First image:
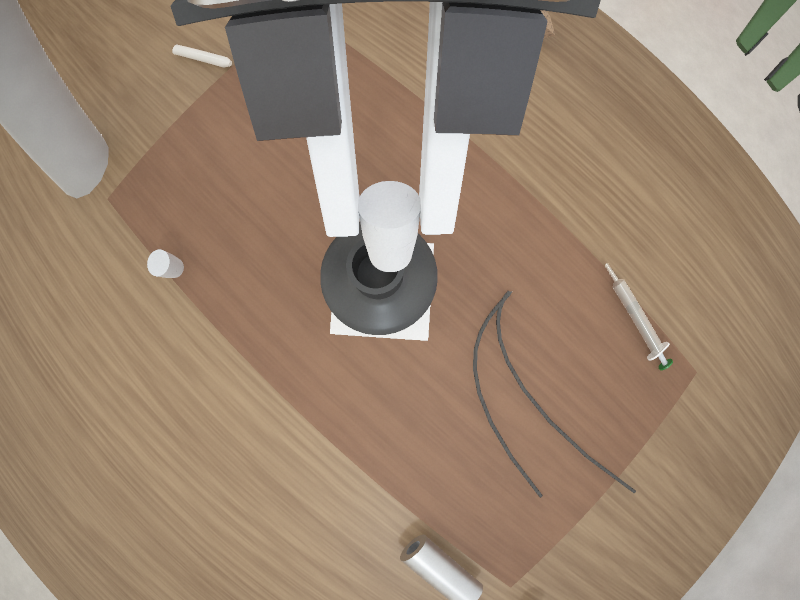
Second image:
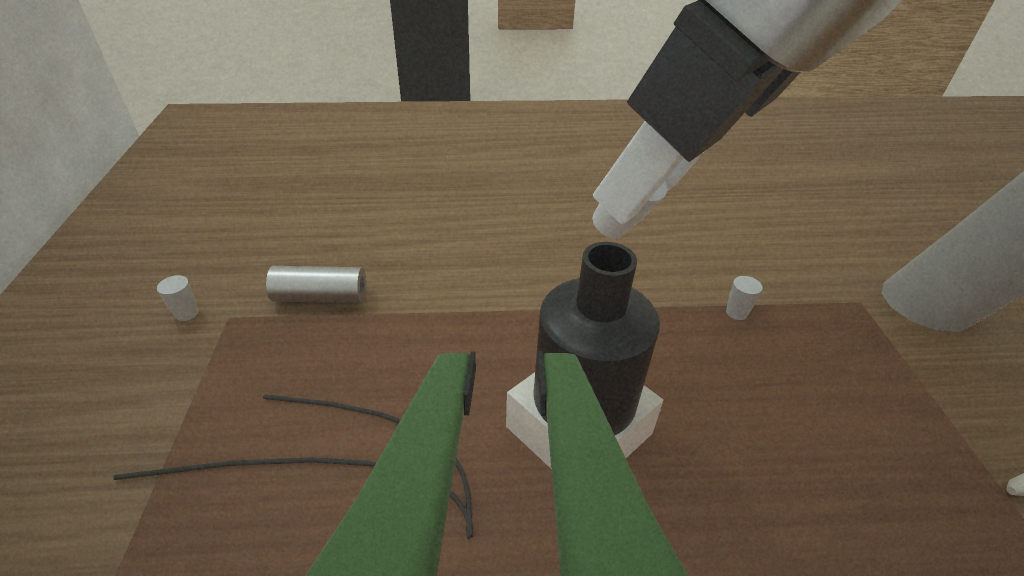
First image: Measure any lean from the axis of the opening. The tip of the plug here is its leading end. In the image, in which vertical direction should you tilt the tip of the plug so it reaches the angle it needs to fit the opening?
Up

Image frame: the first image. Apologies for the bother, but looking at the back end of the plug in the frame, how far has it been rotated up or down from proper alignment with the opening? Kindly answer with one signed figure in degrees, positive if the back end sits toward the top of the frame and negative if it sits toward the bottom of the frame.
+24°

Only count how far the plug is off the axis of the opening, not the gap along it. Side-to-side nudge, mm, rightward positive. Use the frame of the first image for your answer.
-7.0 mm

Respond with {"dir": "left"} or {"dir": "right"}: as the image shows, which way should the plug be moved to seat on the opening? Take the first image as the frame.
{"dir": "left"}

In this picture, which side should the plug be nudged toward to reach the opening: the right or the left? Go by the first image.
It should be nudged toward the left.
